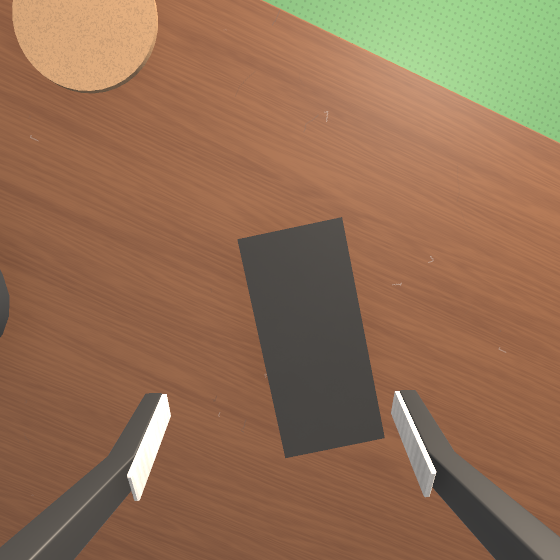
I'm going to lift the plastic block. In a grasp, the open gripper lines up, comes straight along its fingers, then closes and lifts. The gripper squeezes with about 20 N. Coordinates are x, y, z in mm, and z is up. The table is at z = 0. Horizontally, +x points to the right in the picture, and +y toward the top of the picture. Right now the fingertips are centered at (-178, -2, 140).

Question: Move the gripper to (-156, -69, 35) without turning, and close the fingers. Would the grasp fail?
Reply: Yes.

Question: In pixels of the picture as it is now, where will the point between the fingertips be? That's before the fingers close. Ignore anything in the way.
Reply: (312, 429)
